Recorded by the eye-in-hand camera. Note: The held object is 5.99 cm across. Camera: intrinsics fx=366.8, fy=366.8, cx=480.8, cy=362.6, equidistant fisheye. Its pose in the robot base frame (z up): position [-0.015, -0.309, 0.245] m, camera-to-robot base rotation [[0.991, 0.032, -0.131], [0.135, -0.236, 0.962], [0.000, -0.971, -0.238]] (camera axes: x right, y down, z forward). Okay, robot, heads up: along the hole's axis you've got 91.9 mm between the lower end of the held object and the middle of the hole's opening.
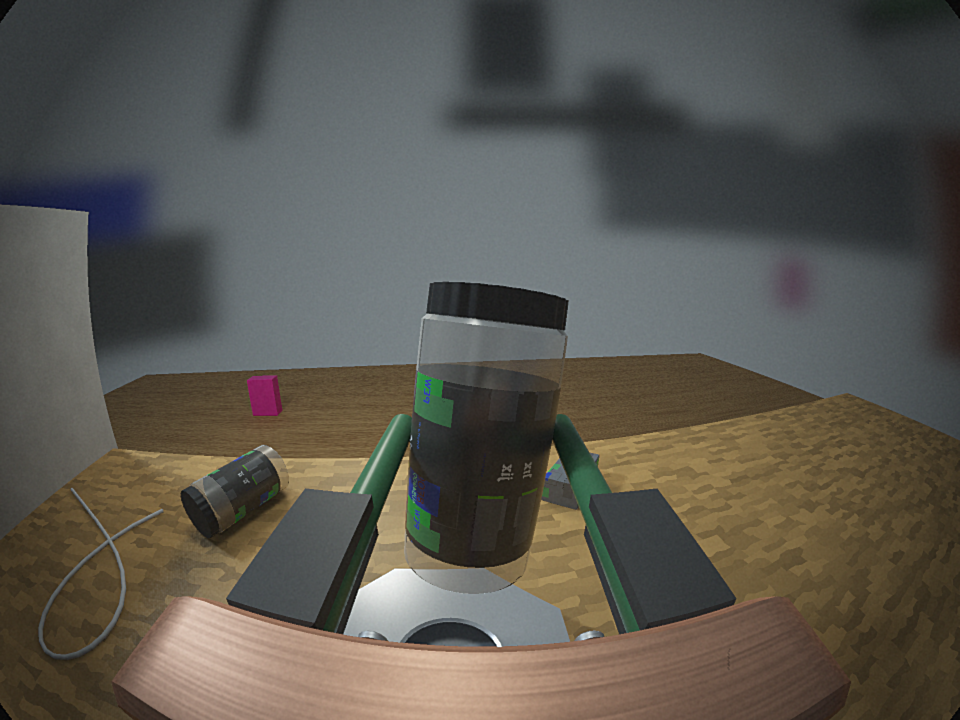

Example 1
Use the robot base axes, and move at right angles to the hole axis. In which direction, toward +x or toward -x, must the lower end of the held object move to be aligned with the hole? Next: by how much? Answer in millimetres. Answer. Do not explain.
11.7 mm -x
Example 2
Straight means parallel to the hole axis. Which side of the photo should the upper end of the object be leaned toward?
The left.
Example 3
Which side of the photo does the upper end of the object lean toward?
The right.
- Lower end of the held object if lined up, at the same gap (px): (439, 563)
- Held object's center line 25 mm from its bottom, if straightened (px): (464, 517)
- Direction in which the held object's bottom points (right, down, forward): [-0.12, 0.99, 0.11]
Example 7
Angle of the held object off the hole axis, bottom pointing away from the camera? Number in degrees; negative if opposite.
-7
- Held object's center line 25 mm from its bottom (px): (471, 514)
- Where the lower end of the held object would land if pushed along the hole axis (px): (469, 651)
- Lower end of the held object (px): (465, 556)
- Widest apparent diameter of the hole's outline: 102 px
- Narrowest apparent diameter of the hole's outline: 80 px
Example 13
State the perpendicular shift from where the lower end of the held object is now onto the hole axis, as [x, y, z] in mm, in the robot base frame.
[-11.7, -7.1, 0.0]
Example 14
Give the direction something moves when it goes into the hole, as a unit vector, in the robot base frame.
[0.00, 0.00, -1.00]
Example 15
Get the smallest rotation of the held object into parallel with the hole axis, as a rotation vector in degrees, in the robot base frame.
[8, -6, 0]
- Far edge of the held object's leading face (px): (461, 527)
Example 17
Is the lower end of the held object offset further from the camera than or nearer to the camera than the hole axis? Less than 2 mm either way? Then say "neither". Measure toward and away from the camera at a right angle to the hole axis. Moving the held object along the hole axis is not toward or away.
Further
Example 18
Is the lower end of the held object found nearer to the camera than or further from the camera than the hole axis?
Further
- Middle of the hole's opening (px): (449, 657)
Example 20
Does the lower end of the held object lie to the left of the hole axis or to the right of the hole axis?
Right
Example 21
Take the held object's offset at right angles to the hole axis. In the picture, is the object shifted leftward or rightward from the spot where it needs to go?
It's shifted rightward.
